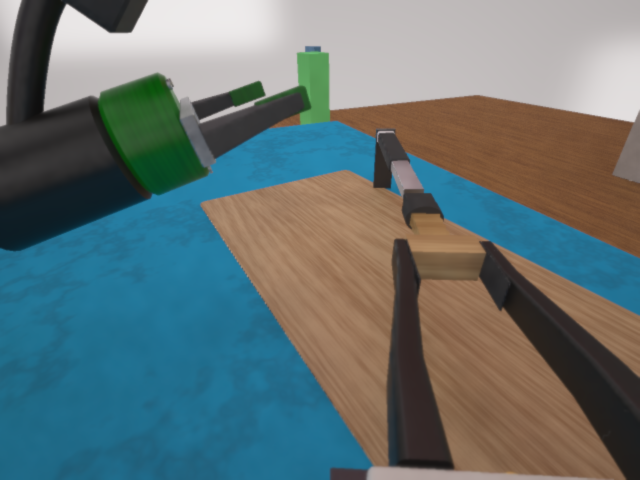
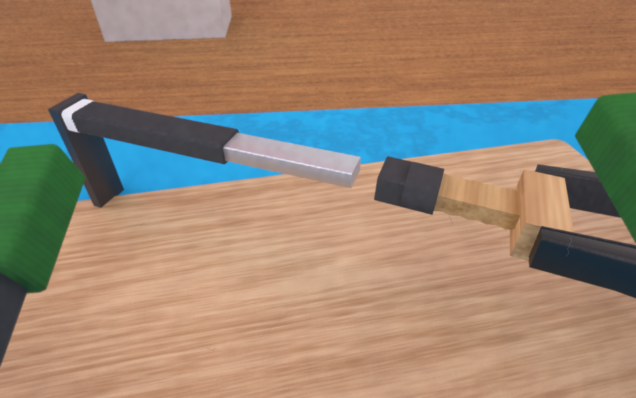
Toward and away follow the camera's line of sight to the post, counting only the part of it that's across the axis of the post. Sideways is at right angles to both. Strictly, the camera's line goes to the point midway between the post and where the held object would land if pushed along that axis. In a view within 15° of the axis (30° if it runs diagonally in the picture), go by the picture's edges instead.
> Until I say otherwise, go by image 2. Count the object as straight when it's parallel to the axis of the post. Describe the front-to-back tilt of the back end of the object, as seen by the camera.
Leaning away from the camera

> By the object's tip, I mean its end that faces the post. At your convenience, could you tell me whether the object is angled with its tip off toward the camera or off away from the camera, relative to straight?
Toward

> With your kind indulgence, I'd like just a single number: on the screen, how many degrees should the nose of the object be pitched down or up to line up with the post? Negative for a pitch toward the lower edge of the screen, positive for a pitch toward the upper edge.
-2°

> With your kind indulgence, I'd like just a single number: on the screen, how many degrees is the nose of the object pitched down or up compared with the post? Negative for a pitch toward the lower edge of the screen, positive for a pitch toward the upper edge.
+2°
